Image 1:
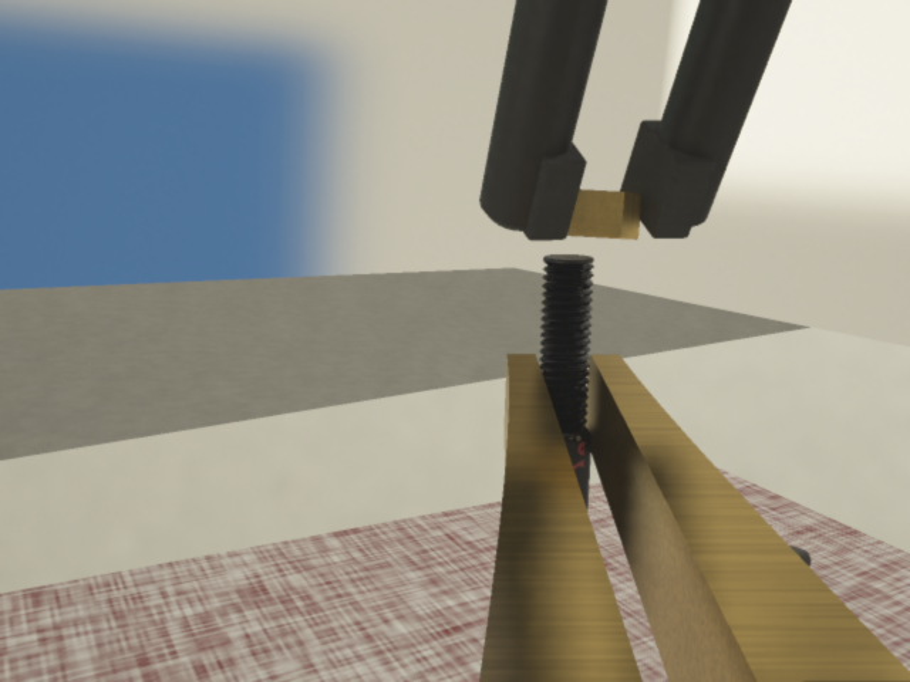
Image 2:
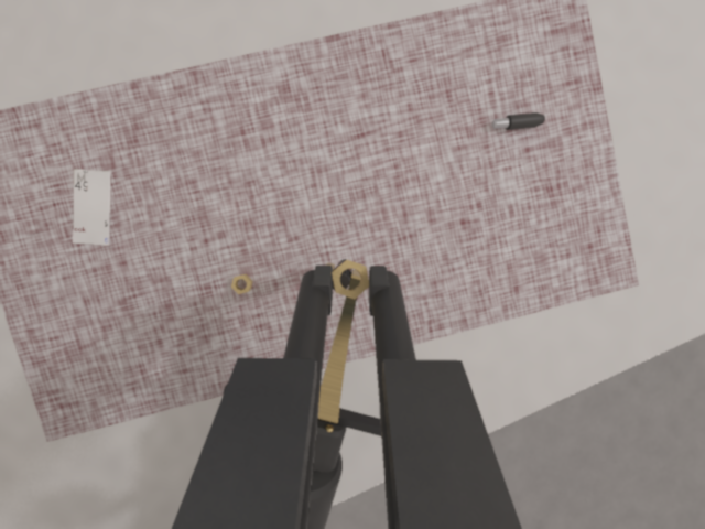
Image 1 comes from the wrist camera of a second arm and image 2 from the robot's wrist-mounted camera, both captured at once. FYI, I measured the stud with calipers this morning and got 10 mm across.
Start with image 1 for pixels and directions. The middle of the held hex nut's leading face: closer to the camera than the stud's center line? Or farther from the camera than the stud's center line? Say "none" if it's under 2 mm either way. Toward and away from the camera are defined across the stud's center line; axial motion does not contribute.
farther

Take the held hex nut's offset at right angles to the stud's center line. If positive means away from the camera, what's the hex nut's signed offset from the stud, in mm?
+4 mm

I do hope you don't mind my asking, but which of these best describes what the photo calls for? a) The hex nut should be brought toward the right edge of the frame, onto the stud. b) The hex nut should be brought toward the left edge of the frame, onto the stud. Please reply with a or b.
b

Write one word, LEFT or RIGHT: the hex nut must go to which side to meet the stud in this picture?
LEFT

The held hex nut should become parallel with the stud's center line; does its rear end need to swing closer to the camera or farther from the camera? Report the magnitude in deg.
5.5° closer

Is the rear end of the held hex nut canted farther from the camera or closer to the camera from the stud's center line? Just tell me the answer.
farther

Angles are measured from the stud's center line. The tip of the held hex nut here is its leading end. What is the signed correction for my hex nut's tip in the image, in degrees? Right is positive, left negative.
1.8°

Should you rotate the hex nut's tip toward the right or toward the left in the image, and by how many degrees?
Toward the right, 1.8°
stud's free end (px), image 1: (568, 257)
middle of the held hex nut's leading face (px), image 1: (589, 237)
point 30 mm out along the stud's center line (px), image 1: (575, 91)
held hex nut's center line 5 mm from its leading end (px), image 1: (591, 210)
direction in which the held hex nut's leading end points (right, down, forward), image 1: [-0.06, 0.99, 0.13]
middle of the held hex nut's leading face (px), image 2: (349, 278)
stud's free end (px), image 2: (339, 282)
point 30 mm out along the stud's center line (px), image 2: (336, 290)
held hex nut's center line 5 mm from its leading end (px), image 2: (350, 279)
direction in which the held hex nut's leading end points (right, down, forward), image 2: [-0.07, 0.01, 1.00]
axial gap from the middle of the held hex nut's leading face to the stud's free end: 3 mm
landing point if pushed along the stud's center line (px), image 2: (349, 278)
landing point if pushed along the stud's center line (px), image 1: (588, 255)
